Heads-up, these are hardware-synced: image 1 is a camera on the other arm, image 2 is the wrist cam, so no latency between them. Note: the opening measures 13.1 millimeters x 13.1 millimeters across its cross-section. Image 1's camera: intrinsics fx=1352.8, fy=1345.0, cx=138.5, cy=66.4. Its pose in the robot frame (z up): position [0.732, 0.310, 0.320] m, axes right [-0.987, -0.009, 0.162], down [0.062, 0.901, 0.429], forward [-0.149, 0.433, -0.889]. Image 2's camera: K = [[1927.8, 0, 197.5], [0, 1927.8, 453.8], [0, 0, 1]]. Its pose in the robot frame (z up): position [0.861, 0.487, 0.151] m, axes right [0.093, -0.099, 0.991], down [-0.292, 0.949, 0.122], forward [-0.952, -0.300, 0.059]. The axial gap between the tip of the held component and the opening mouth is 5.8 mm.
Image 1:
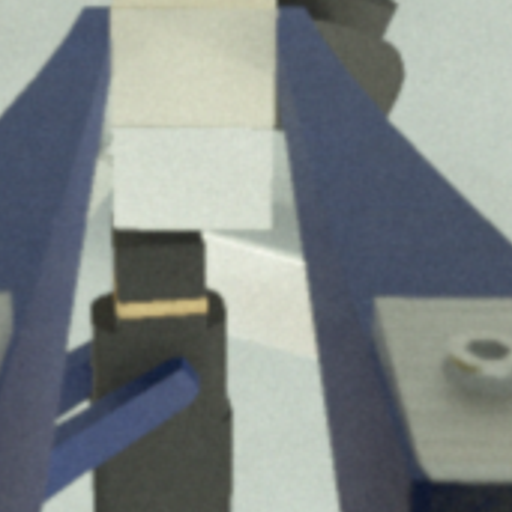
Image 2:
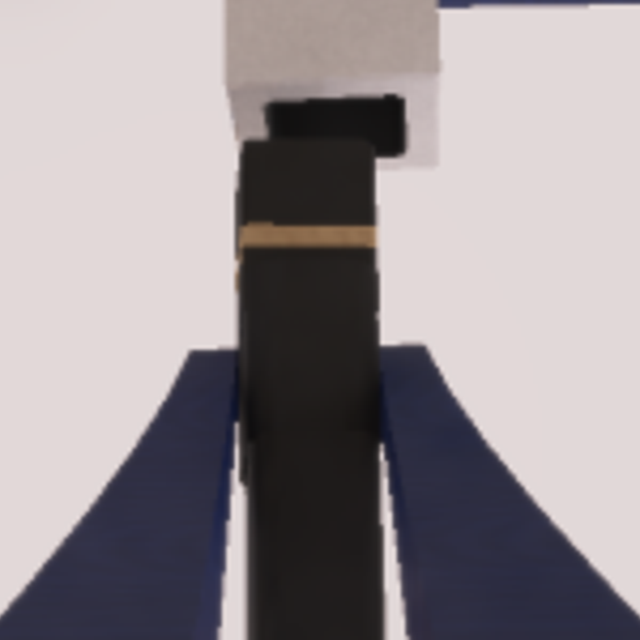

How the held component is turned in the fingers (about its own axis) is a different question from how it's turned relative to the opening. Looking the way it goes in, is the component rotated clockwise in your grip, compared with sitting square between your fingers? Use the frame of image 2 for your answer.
Yes
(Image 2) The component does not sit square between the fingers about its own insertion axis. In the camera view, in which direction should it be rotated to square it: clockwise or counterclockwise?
Counterclockwise
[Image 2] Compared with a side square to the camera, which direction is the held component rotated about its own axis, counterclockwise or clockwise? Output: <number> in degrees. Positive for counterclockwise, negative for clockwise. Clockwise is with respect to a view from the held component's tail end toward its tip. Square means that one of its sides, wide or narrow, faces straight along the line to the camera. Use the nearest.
-5.1
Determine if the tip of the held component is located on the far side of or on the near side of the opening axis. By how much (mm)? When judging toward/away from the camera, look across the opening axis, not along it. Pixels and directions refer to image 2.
4.6 mm to the near side
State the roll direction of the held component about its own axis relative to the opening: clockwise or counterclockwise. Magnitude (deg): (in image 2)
7.8° clockwise
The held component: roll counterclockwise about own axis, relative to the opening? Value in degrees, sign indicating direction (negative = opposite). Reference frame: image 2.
-7.8
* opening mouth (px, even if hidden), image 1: [192, 197]
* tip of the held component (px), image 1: [157, 226]
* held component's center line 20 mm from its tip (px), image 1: [159, 354]
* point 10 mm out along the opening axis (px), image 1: [192, 264]
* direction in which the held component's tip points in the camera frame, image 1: [-0.02, -0.94, -0.34]
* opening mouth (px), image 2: [336, 130]
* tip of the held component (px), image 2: [302, 166]
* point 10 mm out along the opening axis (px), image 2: [338, 228]
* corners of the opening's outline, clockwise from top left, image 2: [261, 101], [406, 93], [406, 157], [271, 163]
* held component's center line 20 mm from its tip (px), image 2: [307, 375]
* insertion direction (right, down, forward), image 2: [0.00, -0.96, 0.29]
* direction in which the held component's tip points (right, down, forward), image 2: [0.00, -0.96, 0.28]
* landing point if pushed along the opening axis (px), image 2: [301, 108]
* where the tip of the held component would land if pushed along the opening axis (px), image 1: [157, 187]
